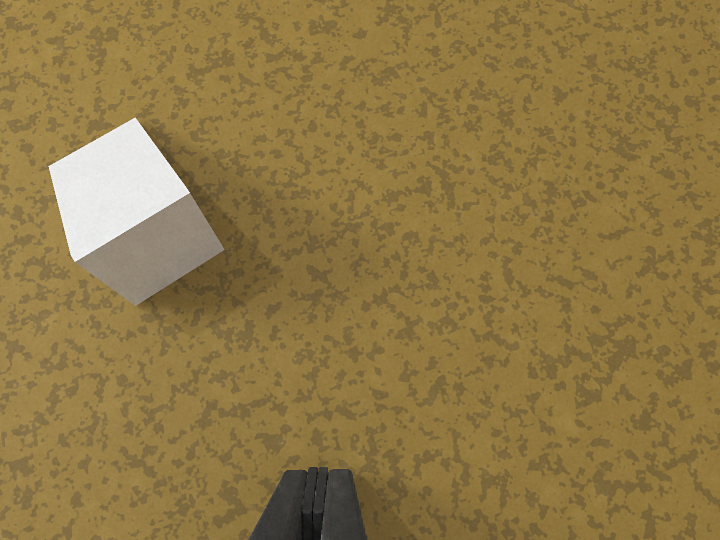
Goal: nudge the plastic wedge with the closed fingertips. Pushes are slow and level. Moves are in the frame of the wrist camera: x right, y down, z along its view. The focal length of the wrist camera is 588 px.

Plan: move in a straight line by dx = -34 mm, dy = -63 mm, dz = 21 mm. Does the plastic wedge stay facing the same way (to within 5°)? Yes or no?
No

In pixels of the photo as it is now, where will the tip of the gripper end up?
[204, 244]

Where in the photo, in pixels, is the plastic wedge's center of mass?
[133, 210]

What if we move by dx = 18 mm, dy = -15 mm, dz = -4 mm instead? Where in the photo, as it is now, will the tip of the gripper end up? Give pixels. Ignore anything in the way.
[388, 436]
